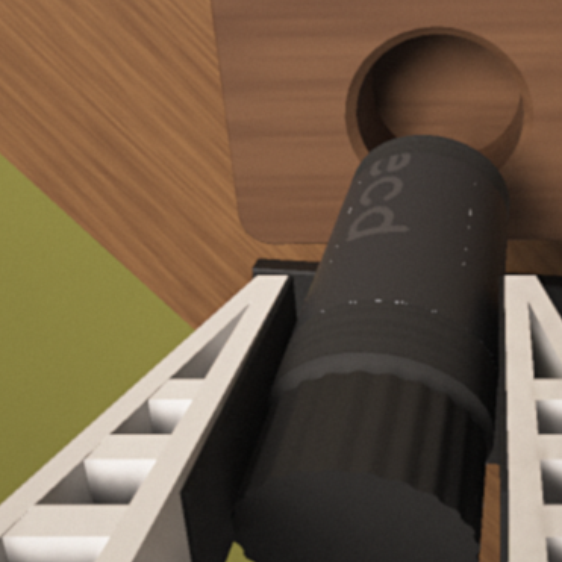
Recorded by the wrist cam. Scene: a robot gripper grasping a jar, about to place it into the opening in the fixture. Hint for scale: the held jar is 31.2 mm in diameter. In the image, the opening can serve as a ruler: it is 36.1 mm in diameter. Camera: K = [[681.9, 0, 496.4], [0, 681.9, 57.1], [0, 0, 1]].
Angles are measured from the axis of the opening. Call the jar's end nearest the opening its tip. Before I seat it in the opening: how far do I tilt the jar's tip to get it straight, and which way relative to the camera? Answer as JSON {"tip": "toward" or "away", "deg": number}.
{"tip": "away", "deg": 14}
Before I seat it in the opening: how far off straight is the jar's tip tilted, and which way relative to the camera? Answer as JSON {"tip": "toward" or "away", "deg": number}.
{"tip": "toward", "deg": 14}
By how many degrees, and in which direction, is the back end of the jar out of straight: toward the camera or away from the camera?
14°, away from the camera
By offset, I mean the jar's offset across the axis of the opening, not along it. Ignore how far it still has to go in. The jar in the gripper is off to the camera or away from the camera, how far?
Away from the camera, 11.0 mm.
